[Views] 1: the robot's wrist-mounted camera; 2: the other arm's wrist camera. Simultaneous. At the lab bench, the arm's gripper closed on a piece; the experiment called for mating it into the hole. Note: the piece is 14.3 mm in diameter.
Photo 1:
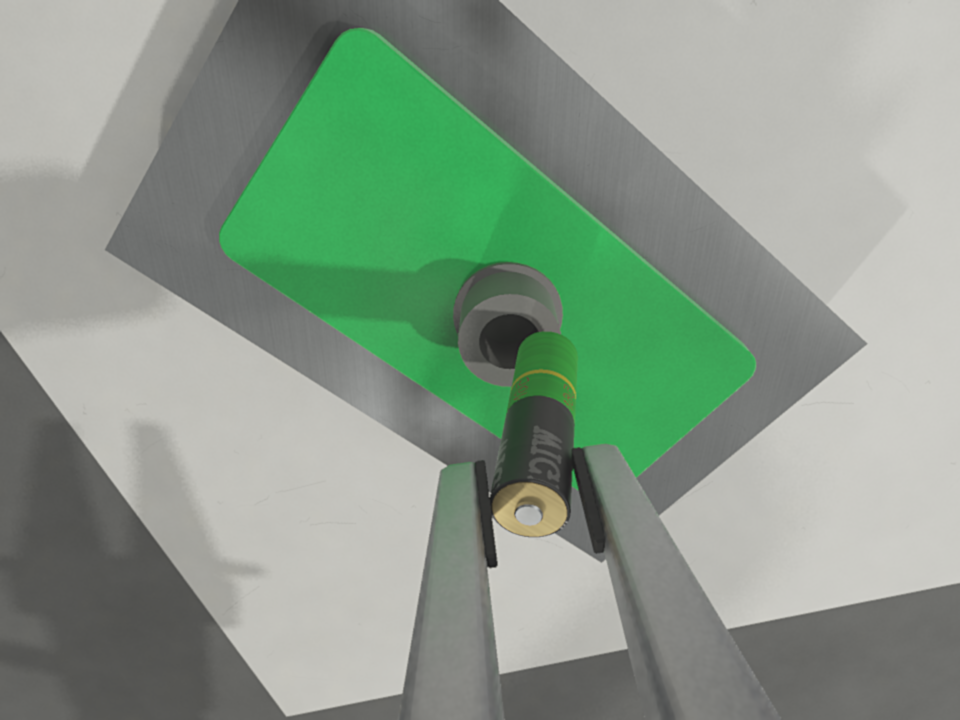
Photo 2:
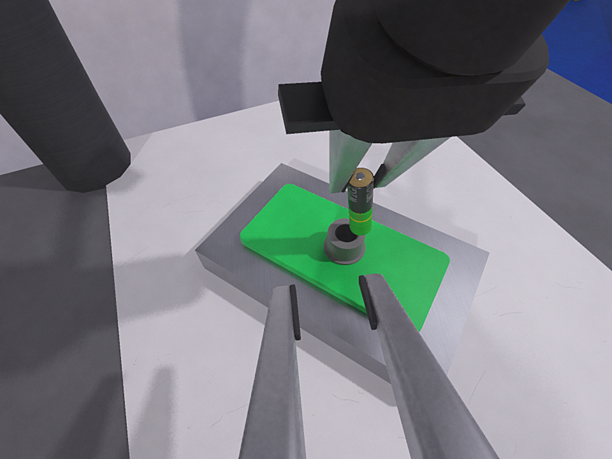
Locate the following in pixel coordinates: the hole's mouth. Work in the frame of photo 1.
(509, 342)
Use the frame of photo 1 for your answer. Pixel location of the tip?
(547, 356)
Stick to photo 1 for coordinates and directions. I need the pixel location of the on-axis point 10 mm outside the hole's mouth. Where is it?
(511, 361)
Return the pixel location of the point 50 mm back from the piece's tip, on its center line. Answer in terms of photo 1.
(529, 510)
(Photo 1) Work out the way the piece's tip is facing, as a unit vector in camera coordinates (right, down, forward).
[0.14, -0.53, 0.83]
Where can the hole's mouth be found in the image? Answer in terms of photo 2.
(346, 233)
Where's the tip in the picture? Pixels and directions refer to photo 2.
(360, 226)
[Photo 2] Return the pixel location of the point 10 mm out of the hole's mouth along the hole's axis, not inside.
(347, 224)
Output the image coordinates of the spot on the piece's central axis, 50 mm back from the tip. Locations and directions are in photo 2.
(360, 177)
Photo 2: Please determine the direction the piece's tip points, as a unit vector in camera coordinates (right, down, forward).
[0.15, 0.51, 0.85]
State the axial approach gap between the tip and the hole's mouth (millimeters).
6.6 mm
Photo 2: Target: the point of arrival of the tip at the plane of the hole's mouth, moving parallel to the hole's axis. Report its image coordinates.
(359, 232)
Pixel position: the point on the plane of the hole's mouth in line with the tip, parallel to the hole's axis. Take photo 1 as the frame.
(545, 343)
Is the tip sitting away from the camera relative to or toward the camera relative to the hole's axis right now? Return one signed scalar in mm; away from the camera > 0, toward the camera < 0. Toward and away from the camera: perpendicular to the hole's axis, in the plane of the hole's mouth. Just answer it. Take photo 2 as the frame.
+2.5
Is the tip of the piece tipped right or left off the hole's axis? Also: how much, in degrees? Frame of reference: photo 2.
right, 6°
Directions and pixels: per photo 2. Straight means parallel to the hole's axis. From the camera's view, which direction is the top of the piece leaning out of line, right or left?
Left
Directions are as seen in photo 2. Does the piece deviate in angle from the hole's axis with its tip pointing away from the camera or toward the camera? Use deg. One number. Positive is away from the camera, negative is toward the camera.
+7
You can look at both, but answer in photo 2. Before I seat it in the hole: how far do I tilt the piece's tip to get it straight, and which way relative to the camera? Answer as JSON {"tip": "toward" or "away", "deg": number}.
{"tip": "toward", "deg": 7}
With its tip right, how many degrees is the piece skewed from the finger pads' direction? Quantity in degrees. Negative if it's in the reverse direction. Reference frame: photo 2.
+13
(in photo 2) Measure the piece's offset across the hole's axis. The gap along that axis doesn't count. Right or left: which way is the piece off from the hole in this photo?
It's off to the right.
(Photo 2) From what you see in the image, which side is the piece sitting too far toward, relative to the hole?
The right
